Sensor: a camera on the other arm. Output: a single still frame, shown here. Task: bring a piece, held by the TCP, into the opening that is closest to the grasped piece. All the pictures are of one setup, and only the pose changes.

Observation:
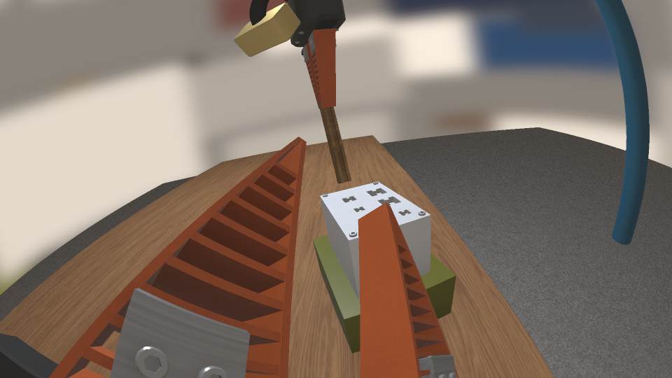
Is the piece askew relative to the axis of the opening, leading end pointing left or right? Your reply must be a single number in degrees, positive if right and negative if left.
4
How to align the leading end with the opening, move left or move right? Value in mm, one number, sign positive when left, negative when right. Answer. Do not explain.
-2
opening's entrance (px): [349, 199]
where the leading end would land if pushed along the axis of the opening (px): [347, 199]

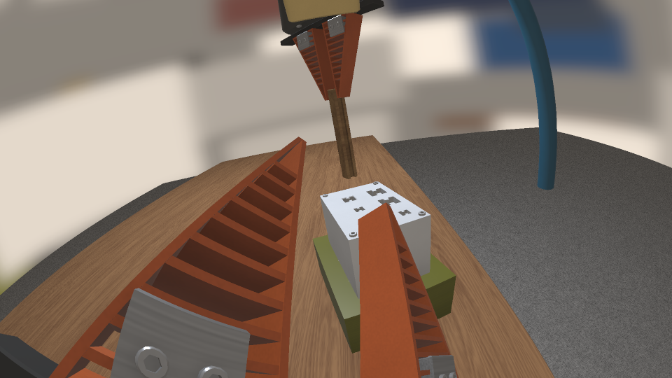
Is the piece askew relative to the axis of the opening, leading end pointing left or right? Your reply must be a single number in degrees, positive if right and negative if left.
1
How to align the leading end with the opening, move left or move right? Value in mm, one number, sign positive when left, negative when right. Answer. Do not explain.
4
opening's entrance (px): [349, 199]
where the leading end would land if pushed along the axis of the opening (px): [353, 198]

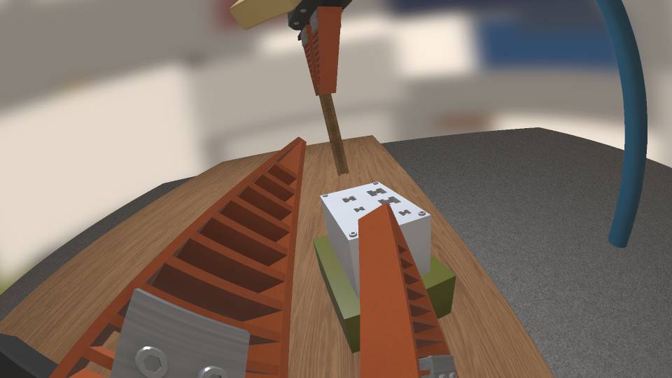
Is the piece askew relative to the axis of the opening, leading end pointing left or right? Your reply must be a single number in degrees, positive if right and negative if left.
4
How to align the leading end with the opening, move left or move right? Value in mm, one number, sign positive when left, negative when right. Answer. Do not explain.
-2
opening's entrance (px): [349, 199]
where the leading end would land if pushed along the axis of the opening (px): [347, 200]

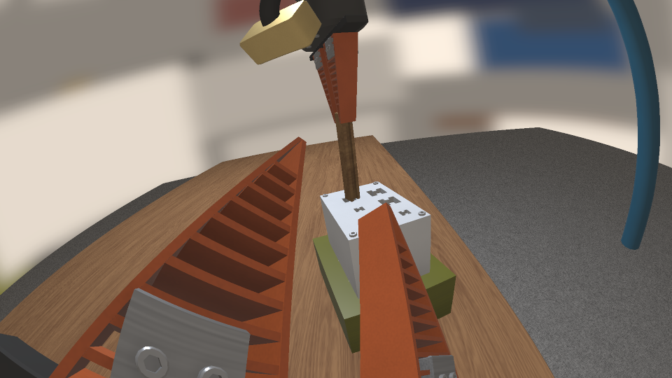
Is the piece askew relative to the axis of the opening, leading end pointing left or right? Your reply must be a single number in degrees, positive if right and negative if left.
-2
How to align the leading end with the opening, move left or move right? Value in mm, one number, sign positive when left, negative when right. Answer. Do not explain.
4
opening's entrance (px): [349, 199]
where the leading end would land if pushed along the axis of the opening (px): [352, 199]

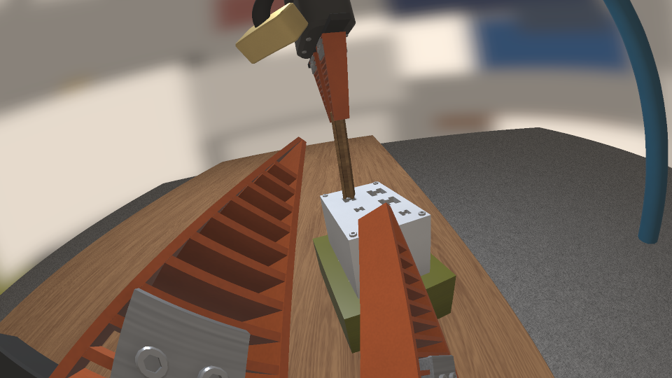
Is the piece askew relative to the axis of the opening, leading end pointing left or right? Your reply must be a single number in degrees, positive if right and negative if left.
-1
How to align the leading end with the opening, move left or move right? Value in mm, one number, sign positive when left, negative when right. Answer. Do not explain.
0
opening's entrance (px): [349, 199]
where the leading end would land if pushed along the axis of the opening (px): [349, 198]

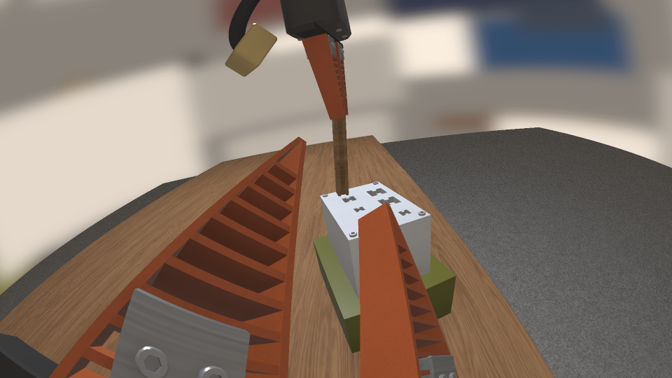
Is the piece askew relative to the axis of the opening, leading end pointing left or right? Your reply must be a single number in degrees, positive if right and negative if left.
-6
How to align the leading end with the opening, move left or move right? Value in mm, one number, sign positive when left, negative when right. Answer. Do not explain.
-6
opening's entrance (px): [349, 199]
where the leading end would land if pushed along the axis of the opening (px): [343, 199]

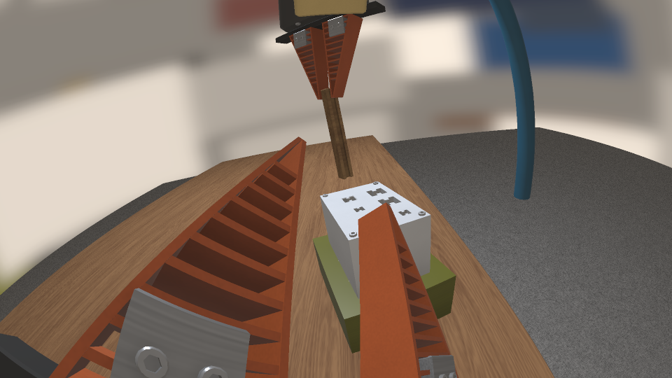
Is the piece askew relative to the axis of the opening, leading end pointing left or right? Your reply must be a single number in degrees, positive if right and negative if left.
2
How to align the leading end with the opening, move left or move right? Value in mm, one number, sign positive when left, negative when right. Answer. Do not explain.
0
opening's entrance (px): [349, 199]
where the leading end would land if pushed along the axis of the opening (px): [349, 199]

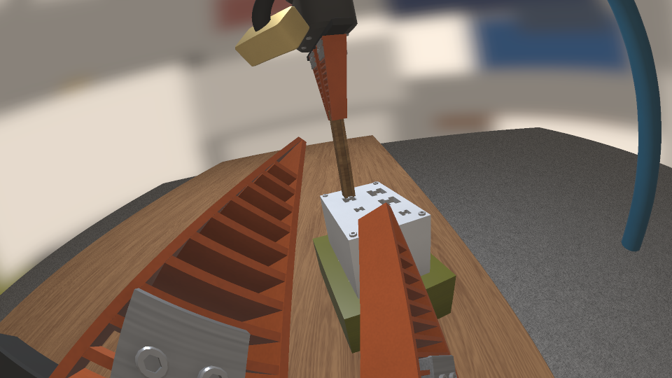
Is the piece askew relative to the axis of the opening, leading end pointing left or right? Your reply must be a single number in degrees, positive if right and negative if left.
0
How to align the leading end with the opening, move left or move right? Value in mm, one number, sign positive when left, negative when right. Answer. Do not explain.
0
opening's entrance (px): [349, 199]
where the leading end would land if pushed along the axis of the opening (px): [349, 199]
